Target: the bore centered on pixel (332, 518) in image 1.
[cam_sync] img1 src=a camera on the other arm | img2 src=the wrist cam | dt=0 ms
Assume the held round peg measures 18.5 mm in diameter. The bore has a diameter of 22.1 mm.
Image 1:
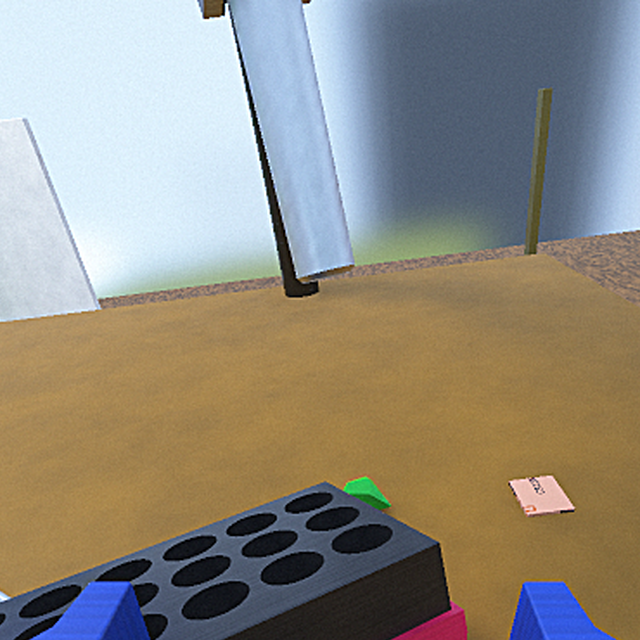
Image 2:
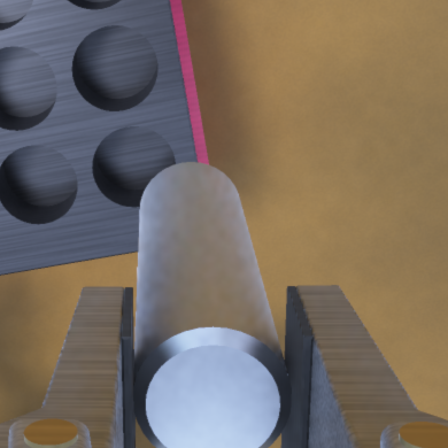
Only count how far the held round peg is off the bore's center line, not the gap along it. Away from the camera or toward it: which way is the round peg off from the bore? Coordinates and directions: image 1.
toward
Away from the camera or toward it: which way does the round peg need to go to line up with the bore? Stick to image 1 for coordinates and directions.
away
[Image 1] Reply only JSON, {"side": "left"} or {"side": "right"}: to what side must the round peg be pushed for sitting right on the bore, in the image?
{"side": "left"}
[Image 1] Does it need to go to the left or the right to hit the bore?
left
